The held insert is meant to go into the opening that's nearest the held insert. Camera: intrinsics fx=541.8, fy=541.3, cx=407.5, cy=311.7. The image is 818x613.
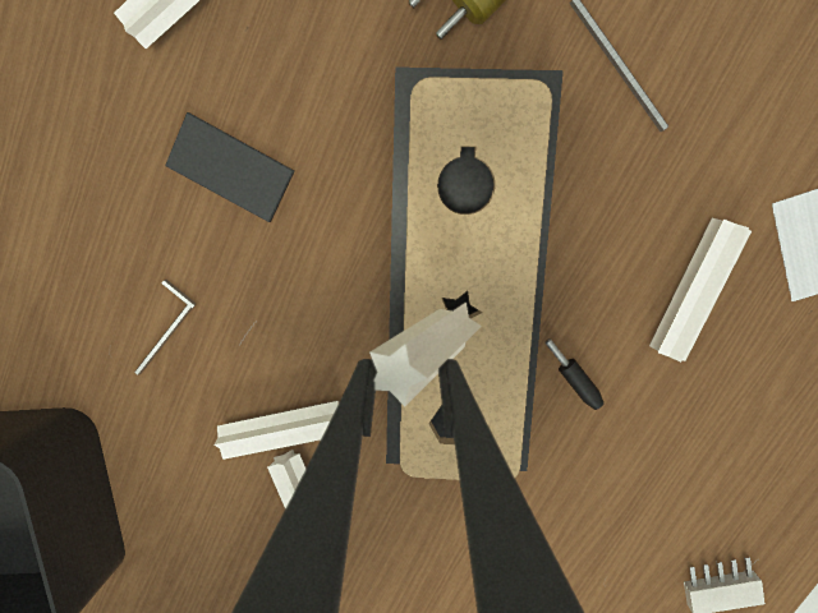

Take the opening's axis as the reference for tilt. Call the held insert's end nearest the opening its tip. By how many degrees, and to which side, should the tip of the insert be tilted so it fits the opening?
17° to the left

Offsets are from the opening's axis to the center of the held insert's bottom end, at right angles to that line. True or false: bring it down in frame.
False

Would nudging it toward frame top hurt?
No

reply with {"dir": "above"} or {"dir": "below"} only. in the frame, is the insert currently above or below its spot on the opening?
{"dir": "below"}

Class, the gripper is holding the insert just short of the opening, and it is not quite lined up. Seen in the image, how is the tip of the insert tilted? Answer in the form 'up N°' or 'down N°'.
down 2°

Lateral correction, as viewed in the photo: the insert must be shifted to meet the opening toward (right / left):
Right
